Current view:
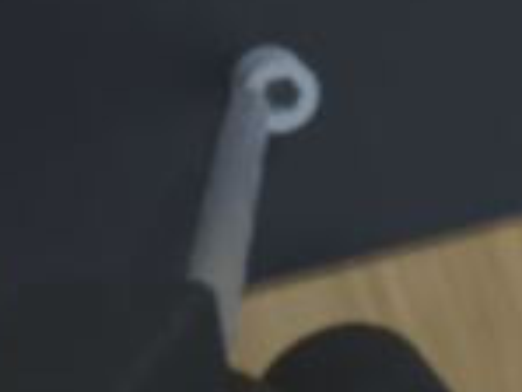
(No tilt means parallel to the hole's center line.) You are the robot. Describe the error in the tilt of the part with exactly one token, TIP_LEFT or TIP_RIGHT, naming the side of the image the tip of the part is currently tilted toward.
TIP_RIGHT

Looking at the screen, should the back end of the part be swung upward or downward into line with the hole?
upward

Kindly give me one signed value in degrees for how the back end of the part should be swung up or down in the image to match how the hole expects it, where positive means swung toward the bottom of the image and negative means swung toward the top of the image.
-4°

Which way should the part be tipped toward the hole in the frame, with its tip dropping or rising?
dropping

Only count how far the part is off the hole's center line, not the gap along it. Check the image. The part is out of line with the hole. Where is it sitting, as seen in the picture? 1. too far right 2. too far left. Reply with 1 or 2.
2

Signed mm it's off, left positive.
4.9 mm
